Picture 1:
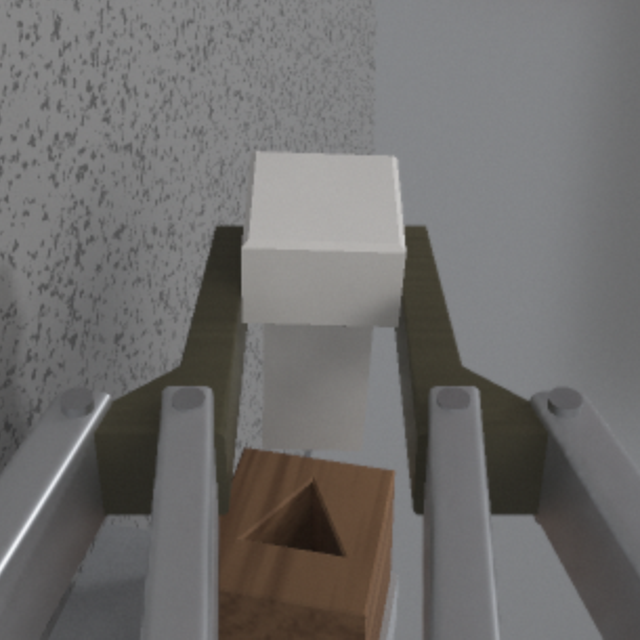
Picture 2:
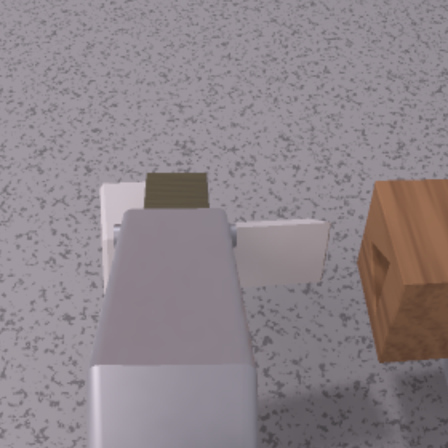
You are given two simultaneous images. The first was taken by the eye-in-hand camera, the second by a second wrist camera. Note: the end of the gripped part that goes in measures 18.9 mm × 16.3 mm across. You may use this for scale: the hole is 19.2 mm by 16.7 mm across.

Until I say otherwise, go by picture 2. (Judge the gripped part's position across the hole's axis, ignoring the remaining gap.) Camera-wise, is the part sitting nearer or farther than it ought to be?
farther
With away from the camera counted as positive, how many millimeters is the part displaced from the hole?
8 mm
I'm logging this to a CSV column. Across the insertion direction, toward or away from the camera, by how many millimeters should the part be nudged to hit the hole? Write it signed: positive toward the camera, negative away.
8
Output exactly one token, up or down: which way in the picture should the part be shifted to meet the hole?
down
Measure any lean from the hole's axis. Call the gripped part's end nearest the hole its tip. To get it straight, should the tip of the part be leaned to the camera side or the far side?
Lean it 7° to the camera side.
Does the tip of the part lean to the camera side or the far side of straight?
It leans to the far side, by 7°.
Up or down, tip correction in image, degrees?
Down 2°
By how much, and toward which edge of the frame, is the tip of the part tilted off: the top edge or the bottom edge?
2° toward the top edge
